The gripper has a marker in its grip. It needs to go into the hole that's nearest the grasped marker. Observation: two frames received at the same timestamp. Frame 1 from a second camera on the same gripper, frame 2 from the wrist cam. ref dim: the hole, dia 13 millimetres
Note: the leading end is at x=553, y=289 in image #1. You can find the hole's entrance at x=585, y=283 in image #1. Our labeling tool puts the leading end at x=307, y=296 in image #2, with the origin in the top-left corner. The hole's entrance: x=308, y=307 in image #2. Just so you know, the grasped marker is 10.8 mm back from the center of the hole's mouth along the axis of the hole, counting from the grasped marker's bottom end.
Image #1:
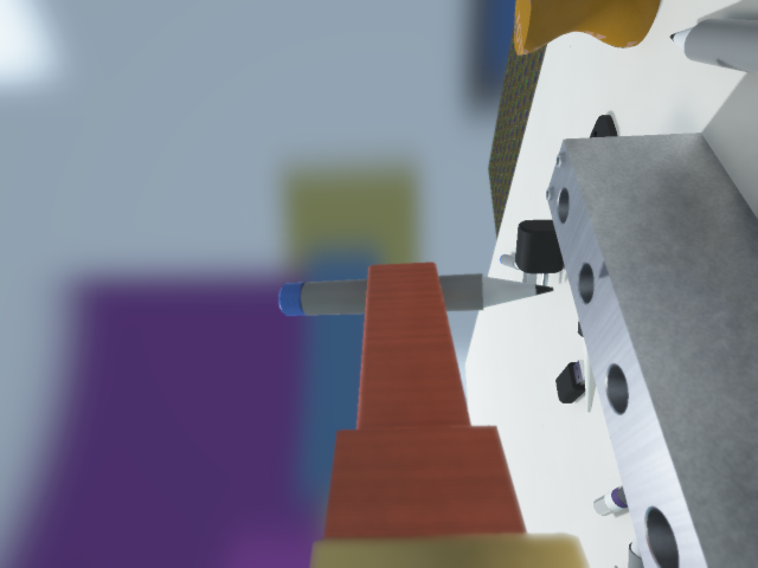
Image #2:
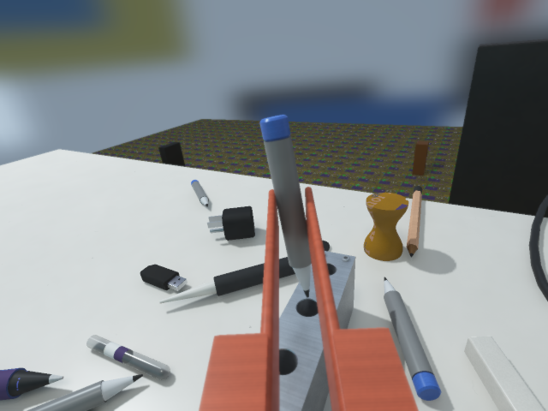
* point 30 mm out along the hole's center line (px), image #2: x=306, y=264
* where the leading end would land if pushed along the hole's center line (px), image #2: x=308, y=311
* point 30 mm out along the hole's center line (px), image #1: x=490, y=284
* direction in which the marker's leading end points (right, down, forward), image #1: [0.96, -0.04, -0.26]
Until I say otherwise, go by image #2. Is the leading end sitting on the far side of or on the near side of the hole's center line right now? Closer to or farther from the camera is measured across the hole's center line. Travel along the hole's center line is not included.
near side
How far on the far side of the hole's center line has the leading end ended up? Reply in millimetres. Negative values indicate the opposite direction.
-3
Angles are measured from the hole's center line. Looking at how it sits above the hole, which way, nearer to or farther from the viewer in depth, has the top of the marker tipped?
Away from the viewer
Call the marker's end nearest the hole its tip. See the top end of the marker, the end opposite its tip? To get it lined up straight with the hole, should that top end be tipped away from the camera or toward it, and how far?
Toward the camera, 6.9 degrees.
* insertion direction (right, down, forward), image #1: [0.99, -0.01, -0.10]
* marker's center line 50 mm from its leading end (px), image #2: x=291, y=210
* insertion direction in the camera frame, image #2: [0.09, 0.89, 0.45]
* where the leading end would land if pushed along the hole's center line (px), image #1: x=588, y=288
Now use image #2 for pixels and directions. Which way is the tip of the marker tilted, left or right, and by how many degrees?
Right, 6.8 degrees
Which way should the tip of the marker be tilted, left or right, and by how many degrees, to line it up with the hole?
Left, 6.8 degrees
